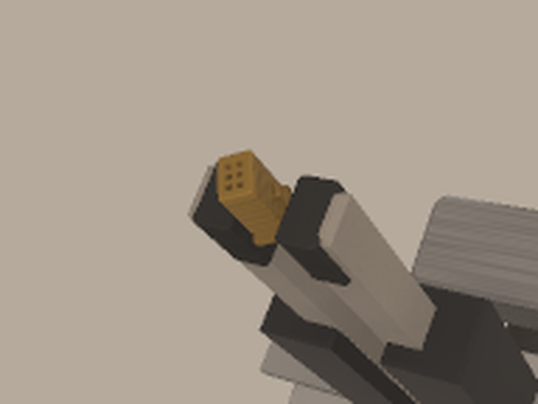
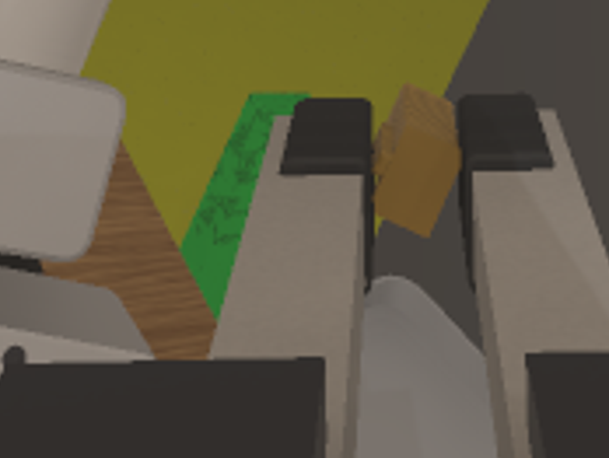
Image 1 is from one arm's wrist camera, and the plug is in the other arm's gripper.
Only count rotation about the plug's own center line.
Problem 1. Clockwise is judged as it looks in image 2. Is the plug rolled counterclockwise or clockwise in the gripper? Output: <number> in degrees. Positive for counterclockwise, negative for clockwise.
-26
